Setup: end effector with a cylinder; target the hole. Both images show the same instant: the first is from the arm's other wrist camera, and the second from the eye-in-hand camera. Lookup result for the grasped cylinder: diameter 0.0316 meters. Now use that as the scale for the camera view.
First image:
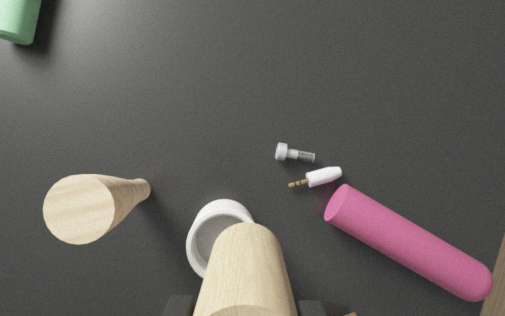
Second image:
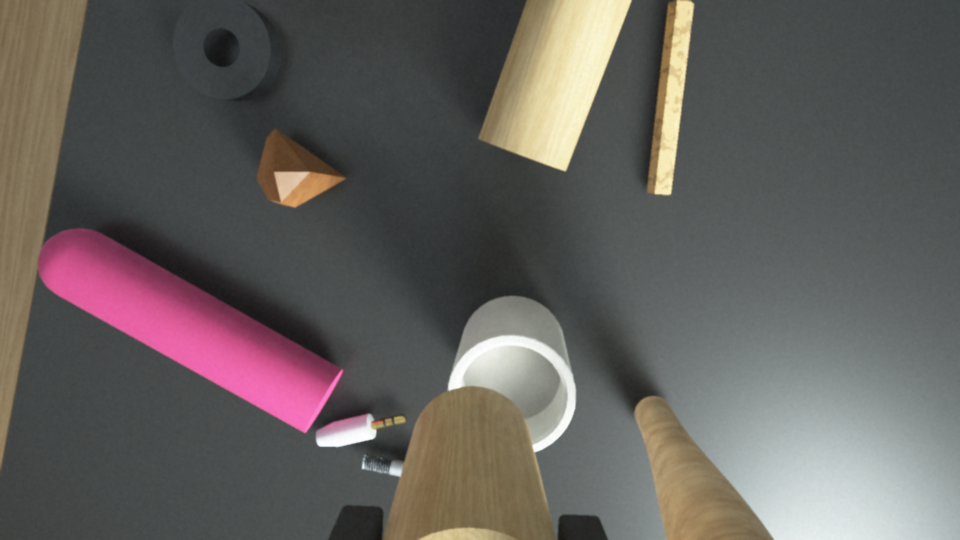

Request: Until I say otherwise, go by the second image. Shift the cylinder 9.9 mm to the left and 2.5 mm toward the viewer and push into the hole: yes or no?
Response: No. That move goes the wrong way. Tilt the cylinder's back end 3° to the left and 6° away from the viewer, pivoting on its tip. Move the cylinder 9.9 mm to the right and 2.5 mm toward the viewer. Then push it straight in.
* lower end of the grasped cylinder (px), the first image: (246, 256)
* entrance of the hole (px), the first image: (224, 246)
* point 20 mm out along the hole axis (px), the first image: (224, 255)
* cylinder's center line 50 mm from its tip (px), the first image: (245, 312)
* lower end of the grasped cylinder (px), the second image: (471, 444)
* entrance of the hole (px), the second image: (511, 396)
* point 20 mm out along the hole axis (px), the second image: (510, 424)
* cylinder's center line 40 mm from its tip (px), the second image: (470, 514)
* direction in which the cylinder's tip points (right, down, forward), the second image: [-0.01, -0.09, 1.00]
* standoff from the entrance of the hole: 29.6 mm
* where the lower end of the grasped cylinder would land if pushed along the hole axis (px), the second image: (478, 401)
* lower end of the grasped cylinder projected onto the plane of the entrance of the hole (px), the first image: (243, 243)
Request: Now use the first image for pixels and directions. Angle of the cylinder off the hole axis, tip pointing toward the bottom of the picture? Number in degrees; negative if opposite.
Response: -6
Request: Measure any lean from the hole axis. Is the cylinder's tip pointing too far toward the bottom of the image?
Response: No
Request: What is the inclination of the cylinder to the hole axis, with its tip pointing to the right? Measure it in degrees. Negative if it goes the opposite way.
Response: +4
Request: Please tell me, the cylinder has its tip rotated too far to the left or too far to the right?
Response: Too far to the right.
